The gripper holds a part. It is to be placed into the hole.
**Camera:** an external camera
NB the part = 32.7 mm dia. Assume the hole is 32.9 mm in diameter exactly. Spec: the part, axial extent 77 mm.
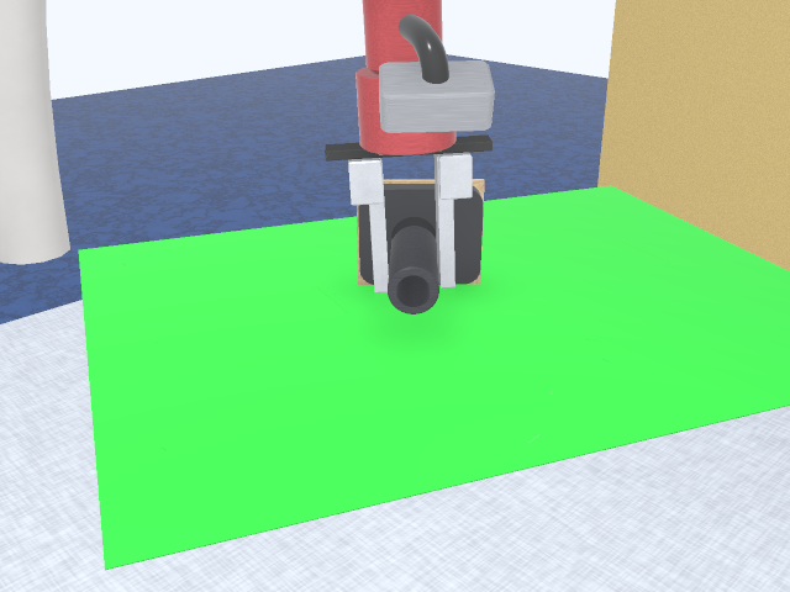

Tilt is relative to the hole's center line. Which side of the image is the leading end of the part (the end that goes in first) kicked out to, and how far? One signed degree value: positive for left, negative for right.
-3°
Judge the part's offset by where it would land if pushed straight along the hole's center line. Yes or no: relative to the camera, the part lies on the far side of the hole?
Yes
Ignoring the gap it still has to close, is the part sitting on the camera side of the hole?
No
